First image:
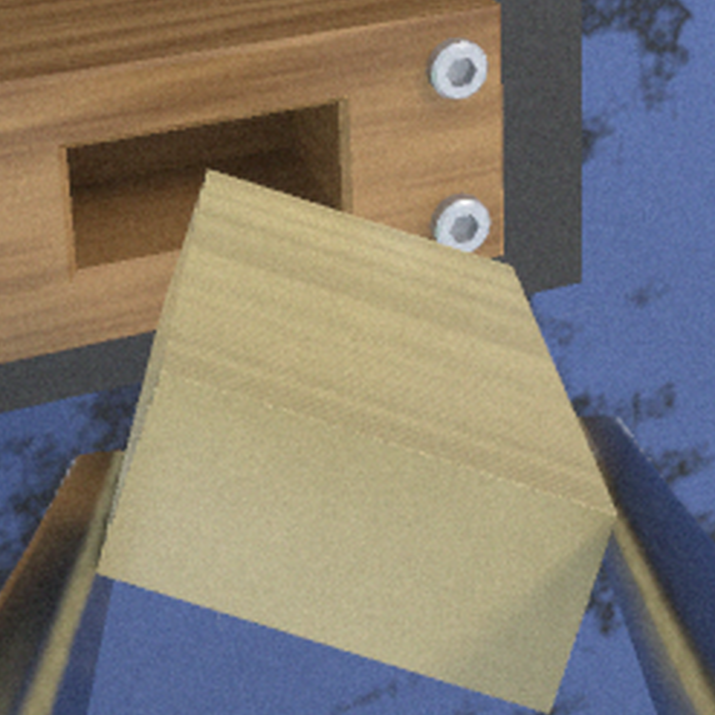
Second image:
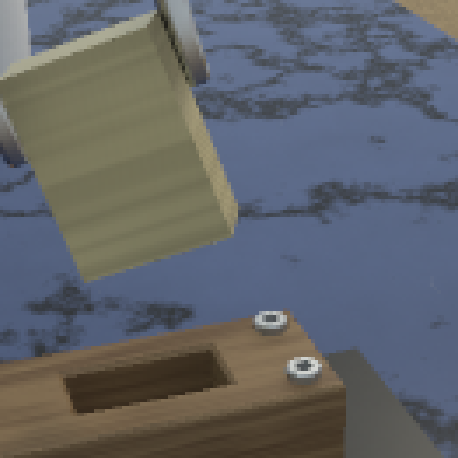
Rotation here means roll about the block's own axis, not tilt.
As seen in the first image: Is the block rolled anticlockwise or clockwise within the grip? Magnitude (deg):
clockwise, 22 degrees
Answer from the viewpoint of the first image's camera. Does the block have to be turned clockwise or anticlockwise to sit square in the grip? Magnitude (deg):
anticlockwise, 22 degrees
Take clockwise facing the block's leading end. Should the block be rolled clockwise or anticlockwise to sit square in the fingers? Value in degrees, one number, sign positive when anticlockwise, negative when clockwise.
-22
